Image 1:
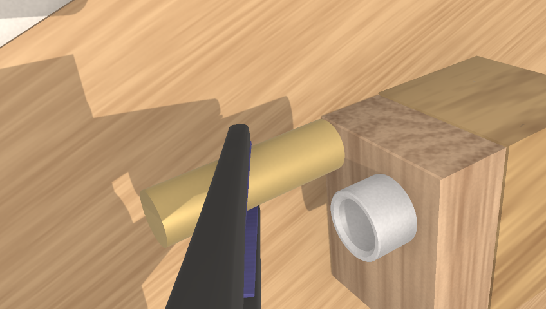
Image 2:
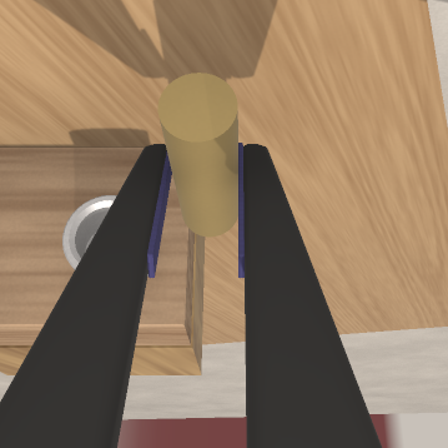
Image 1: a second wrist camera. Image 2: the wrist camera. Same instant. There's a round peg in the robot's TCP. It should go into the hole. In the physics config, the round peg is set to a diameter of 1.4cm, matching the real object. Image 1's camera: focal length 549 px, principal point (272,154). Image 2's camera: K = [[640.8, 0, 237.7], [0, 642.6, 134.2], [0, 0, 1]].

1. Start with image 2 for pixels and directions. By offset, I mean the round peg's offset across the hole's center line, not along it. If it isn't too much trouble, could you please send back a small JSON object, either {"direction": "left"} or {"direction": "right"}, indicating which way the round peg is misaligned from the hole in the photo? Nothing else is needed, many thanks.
{"direction": "right"}
